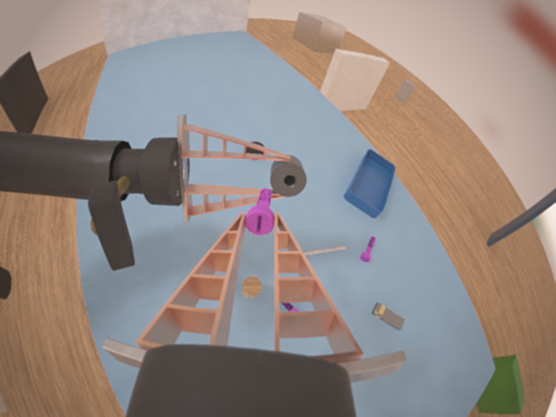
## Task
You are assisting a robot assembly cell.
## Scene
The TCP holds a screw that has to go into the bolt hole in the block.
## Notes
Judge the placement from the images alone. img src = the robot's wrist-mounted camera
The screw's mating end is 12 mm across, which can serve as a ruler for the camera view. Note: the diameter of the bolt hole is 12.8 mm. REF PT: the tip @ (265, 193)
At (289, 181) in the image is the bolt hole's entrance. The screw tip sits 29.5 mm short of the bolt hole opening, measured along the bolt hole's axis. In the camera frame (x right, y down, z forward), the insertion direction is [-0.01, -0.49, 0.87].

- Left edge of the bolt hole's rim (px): (284, 181)
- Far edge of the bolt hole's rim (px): (289, 186)
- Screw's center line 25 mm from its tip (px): (263, 204)
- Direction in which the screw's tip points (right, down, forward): [0.04, -0.47, 0.88]
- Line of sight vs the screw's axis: 25°
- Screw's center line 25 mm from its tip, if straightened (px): (264, 205)
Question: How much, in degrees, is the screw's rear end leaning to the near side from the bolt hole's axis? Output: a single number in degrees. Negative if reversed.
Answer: 1
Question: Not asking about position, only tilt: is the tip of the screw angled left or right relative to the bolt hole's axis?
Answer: Right
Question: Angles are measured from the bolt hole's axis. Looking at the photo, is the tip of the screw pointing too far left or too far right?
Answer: It's pointing too far right.
